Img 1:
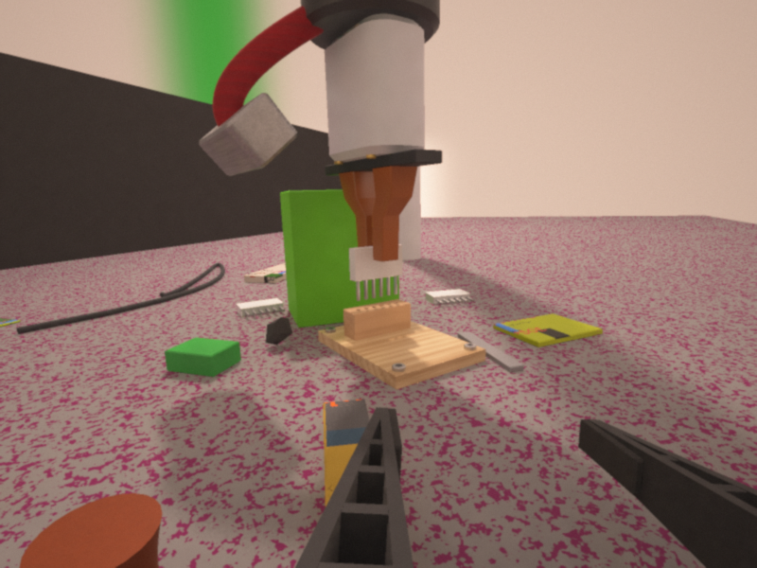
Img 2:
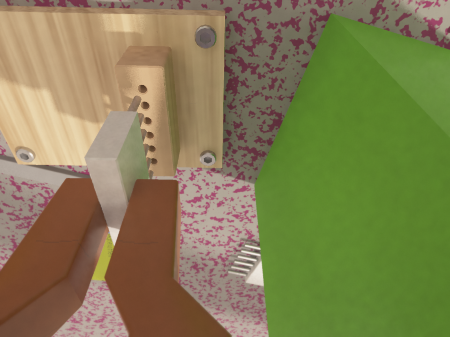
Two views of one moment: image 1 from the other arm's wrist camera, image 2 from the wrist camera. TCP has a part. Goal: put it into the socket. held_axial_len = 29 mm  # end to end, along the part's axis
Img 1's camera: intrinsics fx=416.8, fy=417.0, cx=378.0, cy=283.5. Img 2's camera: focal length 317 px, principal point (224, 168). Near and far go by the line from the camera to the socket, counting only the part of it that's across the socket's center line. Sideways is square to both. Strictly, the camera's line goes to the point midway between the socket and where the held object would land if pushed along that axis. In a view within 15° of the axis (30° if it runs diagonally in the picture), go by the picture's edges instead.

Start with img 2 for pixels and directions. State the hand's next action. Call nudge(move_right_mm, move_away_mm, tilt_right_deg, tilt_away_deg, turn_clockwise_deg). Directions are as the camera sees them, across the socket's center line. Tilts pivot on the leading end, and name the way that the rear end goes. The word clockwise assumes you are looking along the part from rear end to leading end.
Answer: nudge(0.0, -0.1, 0, 0, 0)
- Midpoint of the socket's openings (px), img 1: (377, 306)
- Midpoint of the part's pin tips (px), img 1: (377, 297)
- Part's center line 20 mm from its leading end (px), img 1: (376, 262)
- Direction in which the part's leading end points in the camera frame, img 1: [0.02, 0.98, 0.20]
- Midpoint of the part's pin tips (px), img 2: (144, 139)
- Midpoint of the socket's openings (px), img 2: (148, 128)
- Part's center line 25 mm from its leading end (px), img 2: (122, 202)
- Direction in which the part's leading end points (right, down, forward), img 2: [0.01, -0.64, 0.77]
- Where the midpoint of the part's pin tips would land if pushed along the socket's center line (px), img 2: (148, 129)
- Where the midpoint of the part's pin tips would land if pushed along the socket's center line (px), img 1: (377, 306)
